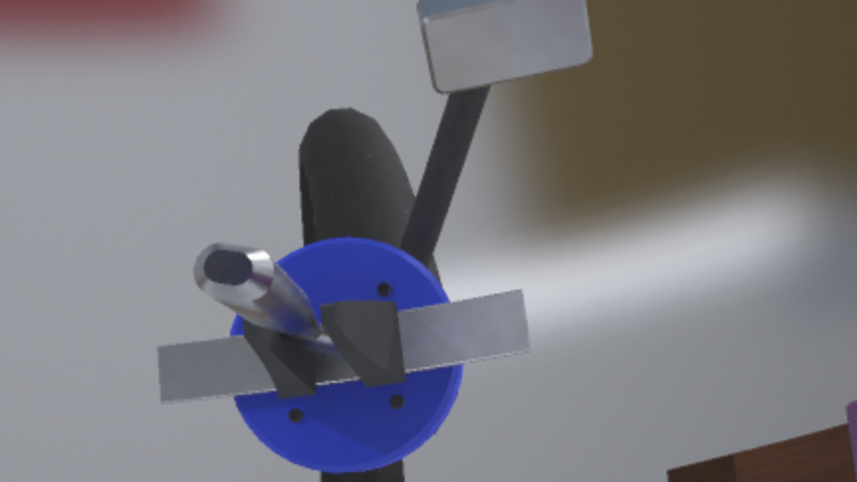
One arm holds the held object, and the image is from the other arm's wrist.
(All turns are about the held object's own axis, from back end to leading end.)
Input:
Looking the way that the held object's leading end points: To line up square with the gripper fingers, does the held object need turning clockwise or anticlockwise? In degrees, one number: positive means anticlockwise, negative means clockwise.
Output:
-17
